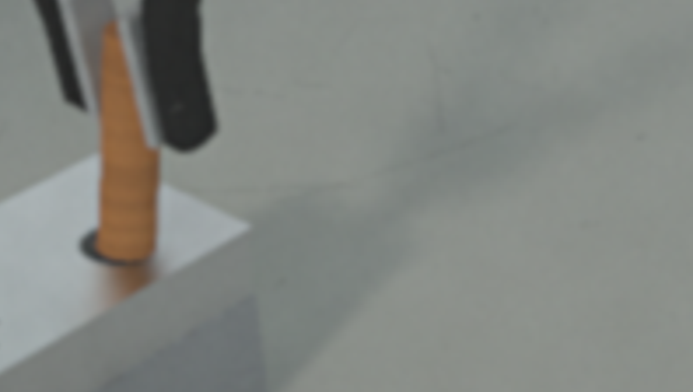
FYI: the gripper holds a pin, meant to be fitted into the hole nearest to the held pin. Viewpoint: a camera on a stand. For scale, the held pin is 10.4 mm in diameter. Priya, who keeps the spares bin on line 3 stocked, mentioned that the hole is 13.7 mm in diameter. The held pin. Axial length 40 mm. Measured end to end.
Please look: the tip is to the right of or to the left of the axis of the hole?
Right
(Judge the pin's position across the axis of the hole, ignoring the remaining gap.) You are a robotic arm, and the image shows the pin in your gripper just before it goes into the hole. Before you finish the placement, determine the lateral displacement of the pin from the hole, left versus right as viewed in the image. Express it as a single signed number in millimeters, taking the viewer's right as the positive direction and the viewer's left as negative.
+1.6 mm
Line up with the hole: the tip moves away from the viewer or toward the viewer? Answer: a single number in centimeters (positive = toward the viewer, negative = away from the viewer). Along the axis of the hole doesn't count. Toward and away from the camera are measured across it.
-0.15
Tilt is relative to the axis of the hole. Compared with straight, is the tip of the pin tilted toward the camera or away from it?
The tip is tilted 4.8° toward the camera.
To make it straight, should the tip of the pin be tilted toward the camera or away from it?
The tip should be tilted 4.8° away from the camera.
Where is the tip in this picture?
(127,245)
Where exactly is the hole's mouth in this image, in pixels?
(118,244)
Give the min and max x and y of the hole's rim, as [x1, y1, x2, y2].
[78, 223, 157, 265]
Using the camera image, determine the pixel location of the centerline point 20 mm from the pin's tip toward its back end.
(131,141)
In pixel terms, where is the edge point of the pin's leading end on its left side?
(97,245)
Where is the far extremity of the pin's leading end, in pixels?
(127,231)
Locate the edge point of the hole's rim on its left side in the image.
(78,245)
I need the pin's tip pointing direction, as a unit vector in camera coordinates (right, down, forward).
[-0.10, 0.90, 0.42]
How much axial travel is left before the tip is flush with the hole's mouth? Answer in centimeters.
0.06 cm
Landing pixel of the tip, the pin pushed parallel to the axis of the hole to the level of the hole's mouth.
(127,248)
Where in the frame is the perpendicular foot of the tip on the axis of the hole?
(118,241)
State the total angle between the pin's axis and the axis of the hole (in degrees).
5.4
